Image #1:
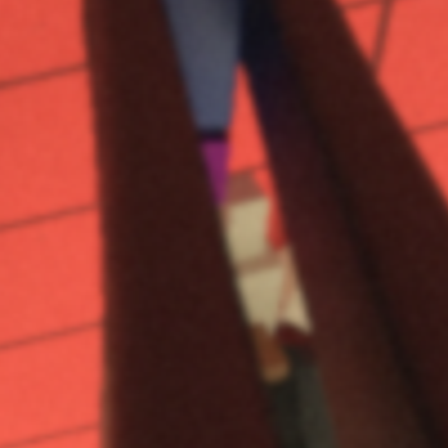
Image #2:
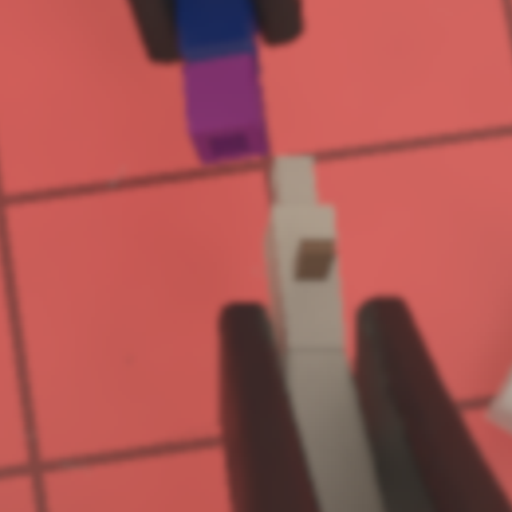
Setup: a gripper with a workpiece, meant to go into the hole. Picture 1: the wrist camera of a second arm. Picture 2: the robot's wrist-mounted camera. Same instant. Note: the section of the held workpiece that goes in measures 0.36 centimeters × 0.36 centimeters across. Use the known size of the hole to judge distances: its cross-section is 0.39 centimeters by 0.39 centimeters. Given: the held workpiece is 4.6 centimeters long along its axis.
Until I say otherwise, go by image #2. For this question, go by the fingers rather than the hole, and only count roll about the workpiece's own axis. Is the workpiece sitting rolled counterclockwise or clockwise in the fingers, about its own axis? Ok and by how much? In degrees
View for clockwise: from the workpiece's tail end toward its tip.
Hard to tell from this view: probably between 20 deg clockwise and 13 deg counterclockwise. A closer look or another angle would help.
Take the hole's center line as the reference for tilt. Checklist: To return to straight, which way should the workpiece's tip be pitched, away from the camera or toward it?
The tip should be pitched 2° toward the camera.
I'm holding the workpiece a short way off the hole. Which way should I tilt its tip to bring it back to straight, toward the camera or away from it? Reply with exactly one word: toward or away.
toward
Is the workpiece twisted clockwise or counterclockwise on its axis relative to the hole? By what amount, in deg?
Unclear from this view: probably between 22 deg clockwise and 11 deg counterclockwise. I'd look again from closer, or from another side.
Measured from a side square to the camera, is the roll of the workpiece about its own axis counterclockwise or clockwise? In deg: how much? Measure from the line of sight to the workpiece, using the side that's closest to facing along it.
Unclear from this view: somewhere between 47 deg clockwise and 4 deg counterclockwise. A closer look or another angle would help.
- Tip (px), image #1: [241, 189]
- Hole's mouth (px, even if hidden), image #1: [177, 178]
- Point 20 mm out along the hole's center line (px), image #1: [165, 329]
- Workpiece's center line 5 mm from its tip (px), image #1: [237, 229]
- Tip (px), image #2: [291, 164]
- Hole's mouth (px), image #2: [229, 144]
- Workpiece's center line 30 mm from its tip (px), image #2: [319, 434]
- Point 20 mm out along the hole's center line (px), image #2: [246, 320]
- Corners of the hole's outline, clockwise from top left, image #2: [207, 138], [244, 131], [251, 150], [214, 156]
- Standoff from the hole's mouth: 3 mm
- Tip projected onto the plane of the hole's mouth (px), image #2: [288, 141]
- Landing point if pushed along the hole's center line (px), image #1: [244, 166]
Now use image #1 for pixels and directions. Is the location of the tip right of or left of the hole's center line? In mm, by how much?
Right, 6 mm
